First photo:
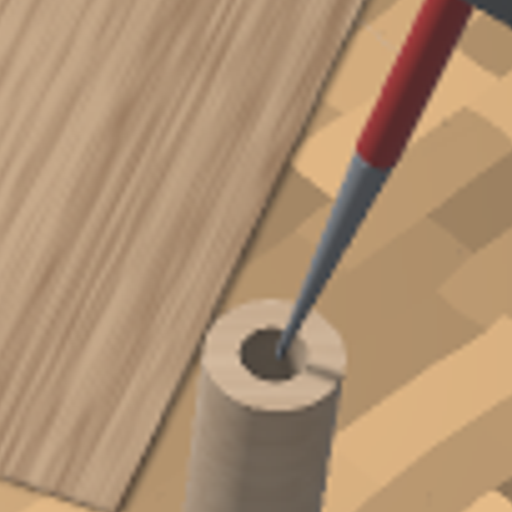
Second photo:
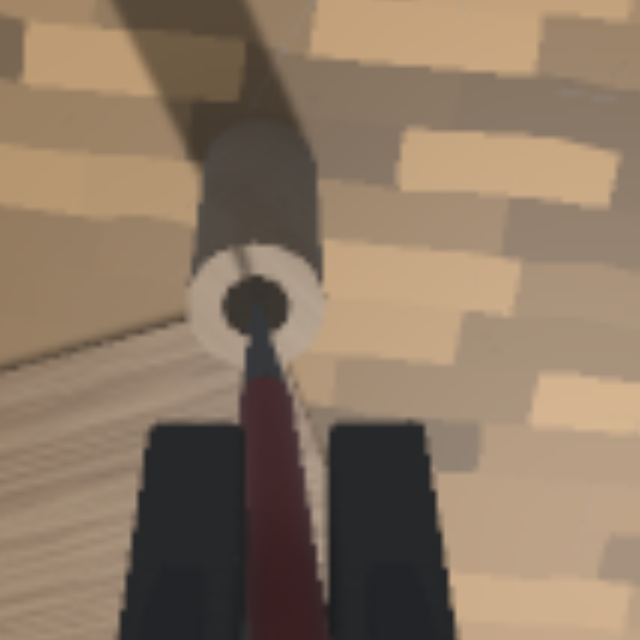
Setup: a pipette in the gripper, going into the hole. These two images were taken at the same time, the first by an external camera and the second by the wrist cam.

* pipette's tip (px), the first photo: (279, 356)
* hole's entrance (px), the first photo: (274, 354)
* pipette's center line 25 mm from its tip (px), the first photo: (329, 253)
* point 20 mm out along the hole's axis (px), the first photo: (289, 248)
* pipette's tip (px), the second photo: (256, 302)
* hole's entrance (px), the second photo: (256, 306)
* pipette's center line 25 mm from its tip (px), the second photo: (260, 347)
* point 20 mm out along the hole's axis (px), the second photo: (253, 377)
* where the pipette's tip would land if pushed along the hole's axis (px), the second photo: (256, 301)
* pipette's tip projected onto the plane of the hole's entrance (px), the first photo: (278, 358)
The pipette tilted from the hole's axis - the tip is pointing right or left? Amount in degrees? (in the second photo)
left, 2°
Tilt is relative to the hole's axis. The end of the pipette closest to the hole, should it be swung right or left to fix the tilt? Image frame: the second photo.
It should be swung right.
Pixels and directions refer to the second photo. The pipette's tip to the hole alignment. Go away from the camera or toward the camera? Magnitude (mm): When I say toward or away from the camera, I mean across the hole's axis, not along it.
away, 1 mm
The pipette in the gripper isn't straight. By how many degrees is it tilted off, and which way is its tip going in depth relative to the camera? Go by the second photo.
13°, tip away from the camera
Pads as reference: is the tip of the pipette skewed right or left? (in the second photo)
left
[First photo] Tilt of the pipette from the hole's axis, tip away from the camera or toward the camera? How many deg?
away, 8°
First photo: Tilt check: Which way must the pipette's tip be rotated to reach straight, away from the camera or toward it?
The tip must be rotated 8° toward the camera.
